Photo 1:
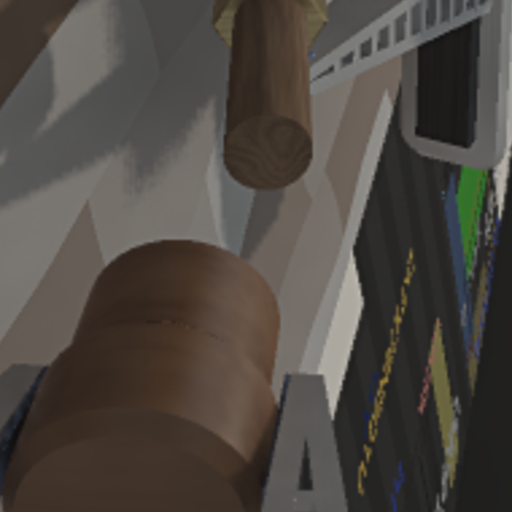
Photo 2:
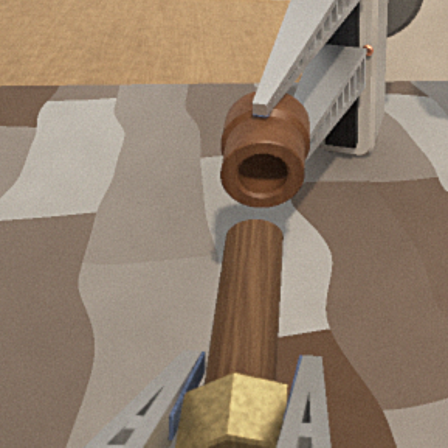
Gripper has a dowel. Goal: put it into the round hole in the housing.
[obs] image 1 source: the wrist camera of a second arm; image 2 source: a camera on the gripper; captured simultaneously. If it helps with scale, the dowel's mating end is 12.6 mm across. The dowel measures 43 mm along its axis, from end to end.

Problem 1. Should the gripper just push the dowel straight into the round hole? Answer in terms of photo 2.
No. Swing the dowel's back end 7 deg toward the viewer, pivoting on its tip. Shift the dowel 5.9 mm away from the viewer. Then slide it straight in.
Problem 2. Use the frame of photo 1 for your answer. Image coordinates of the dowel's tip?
(268, 152)
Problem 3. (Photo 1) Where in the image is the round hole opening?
(184, 315)
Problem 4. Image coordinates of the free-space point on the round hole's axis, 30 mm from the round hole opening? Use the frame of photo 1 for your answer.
(229, 142)
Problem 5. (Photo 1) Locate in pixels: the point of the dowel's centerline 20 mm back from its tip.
(269, 69)
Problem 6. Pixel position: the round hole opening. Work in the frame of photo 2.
(262, 176)
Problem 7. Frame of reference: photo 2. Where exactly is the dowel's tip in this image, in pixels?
(254, 238)
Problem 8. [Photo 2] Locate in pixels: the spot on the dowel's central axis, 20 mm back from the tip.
(245, 327)
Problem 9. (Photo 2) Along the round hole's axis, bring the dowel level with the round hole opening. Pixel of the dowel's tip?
(262, 157)
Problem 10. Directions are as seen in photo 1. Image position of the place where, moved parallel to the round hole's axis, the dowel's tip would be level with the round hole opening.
(235, 315)
